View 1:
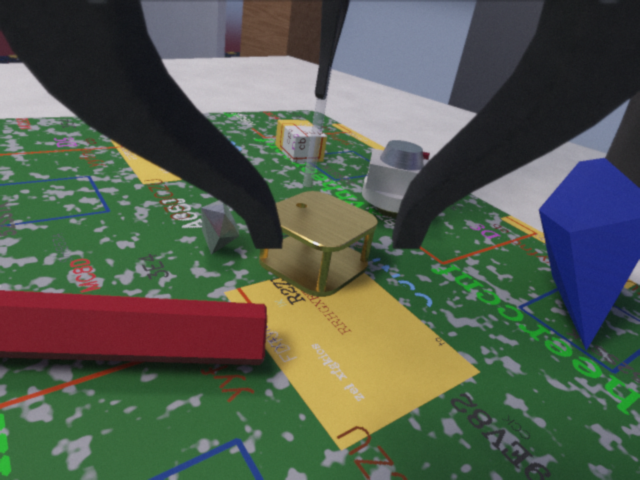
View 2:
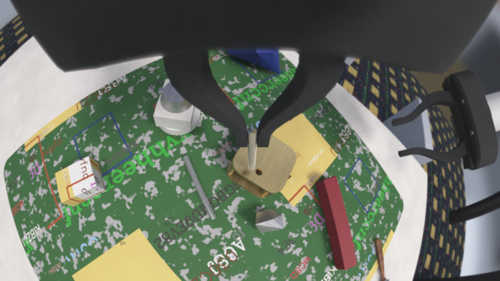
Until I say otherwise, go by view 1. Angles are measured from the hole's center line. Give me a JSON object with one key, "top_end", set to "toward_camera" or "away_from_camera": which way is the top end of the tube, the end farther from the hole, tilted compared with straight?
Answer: {"top_end": "away_from_camera"}

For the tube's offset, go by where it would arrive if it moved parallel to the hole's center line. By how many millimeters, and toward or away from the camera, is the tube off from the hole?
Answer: 9.9 mm away from the camera.

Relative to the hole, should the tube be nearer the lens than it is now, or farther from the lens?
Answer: Nearer

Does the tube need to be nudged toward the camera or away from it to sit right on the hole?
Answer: Toward it

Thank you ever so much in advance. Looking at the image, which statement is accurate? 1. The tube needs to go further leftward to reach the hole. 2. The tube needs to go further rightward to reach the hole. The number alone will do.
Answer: 1
